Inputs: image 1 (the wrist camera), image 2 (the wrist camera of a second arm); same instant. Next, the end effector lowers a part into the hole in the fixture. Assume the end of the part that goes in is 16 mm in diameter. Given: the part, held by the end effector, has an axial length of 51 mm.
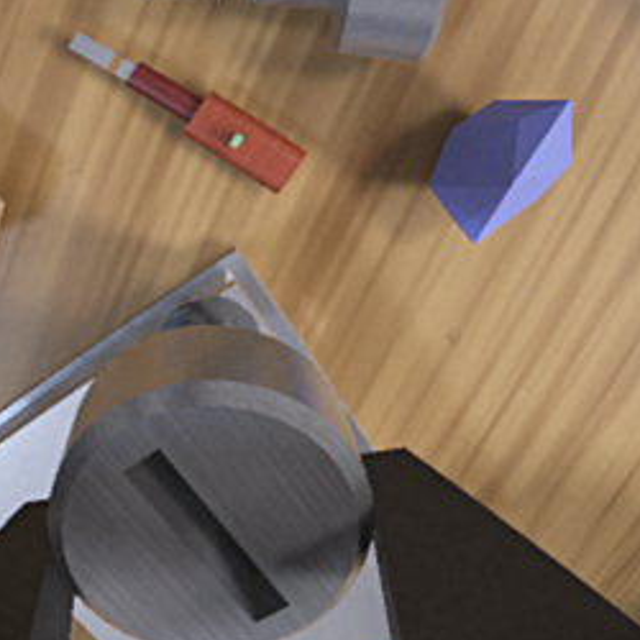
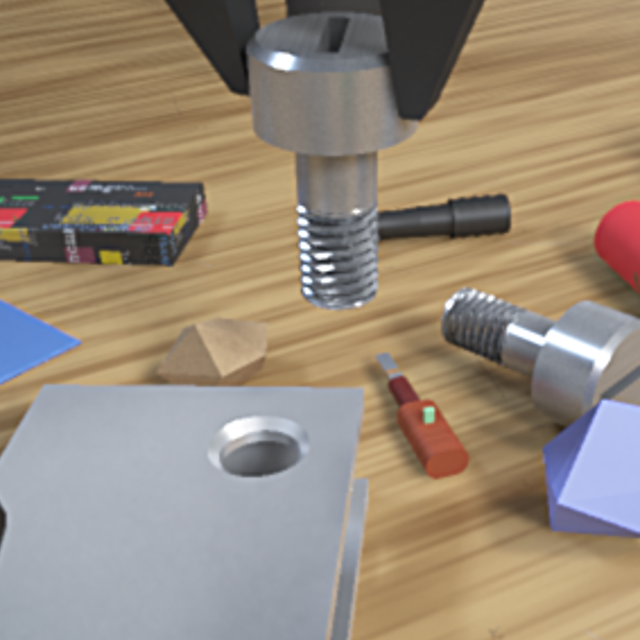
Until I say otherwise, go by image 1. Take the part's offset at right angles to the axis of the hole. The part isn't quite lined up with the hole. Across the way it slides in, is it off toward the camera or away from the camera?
toward
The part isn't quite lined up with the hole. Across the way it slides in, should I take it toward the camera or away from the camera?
away
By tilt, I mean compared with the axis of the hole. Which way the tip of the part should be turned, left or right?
It should be turned to the right.
